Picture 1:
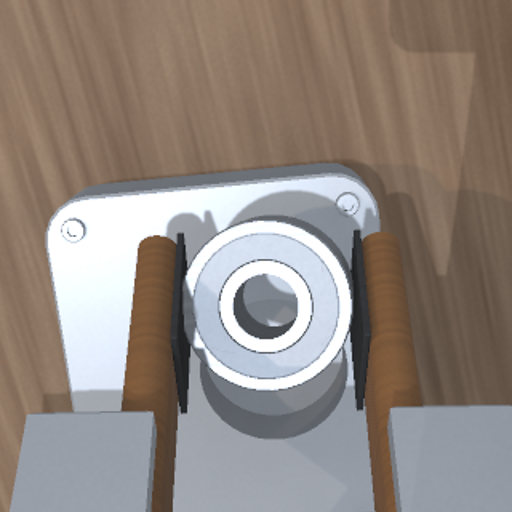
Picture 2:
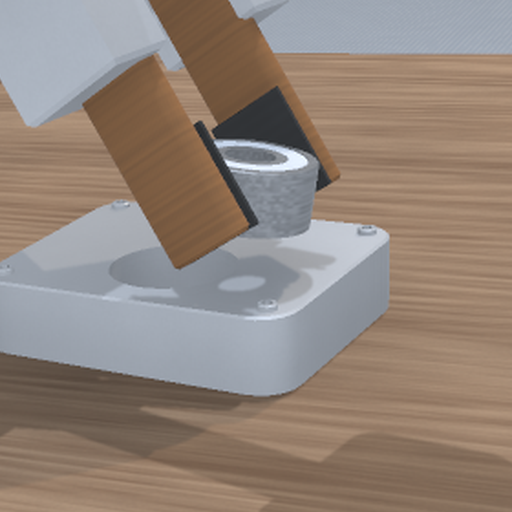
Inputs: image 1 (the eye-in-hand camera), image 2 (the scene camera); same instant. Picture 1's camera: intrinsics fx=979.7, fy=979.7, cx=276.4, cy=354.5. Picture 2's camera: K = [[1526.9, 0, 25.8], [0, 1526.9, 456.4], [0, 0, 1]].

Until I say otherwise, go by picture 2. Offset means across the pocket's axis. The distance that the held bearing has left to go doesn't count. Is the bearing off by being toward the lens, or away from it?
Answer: Toward the lens, 9.6 mm.

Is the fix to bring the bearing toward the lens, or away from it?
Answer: Away from the lens, 9.6 mm.

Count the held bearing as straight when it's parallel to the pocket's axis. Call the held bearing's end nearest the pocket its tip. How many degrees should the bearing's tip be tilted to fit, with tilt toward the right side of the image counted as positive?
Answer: 9°

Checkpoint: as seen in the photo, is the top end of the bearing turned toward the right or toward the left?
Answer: right

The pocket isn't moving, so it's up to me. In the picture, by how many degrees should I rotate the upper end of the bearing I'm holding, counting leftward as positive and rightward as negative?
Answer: 9°

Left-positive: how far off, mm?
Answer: -14.3 mm

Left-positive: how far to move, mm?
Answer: 14.3 mm

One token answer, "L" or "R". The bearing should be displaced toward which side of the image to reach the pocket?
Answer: L
